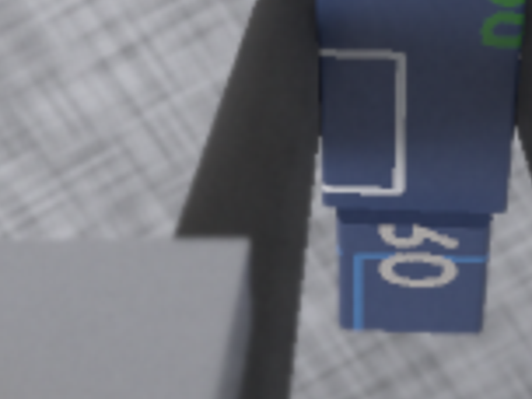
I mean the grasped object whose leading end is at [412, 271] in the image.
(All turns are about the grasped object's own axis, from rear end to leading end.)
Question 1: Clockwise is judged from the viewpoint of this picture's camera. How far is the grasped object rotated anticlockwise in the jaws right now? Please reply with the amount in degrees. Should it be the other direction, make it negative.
-2
